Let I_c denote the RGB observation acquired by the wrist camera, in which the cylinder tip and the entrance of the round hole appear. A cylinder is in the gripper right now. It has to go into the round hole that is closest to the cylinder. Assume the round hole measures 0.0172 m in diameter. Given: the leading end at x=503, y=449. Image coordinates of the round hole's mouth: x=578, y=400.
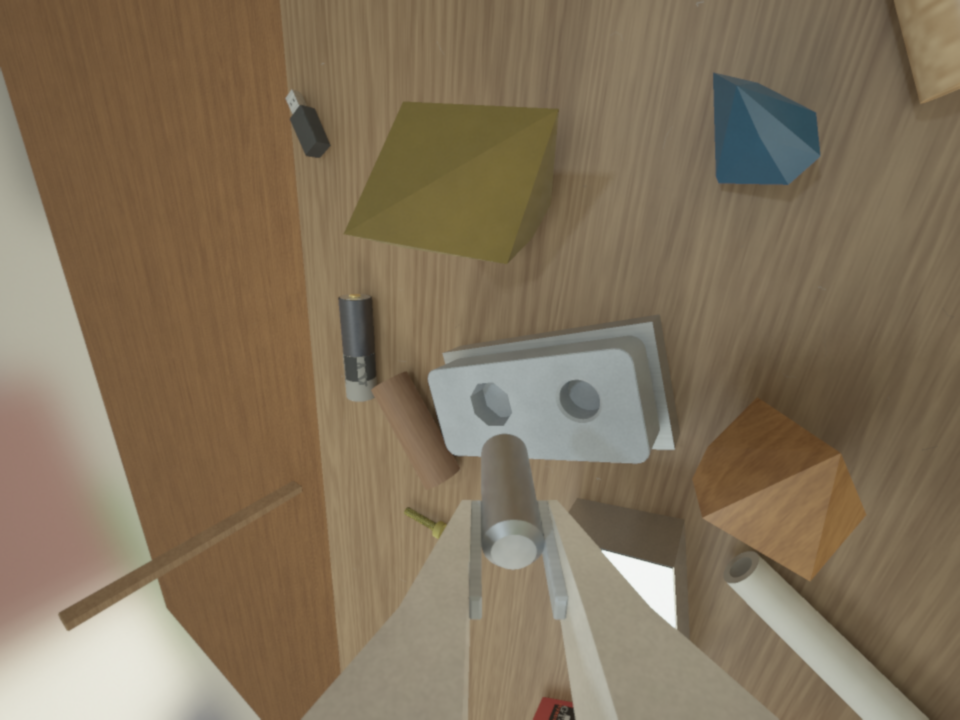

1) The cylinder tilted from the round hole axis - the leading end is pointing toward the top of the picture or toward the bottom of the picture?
up
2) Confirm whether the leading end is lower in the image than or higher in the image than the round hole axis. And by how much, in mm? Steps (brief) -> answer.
Leading end at x=503, y=449, round hole at x=578, y=400
Gap along the axis ≈ 55.1 mm
Pushed straight in, it lands at x=570, y=388
Its miss has a component of 10.3 px toward the top of the picture
Scale that way ≈ 2.27 px/mm
Offset = 10.3 / 2.27 = 4.5 mm
=> 4.5 mm higher
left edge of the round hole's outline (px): x=558, y=396
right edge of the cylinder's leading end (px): x=519, y=449
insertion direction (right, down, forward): [0.54, -0.27, 0.80]
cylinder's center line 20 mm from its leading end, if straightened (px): x=465, y=484
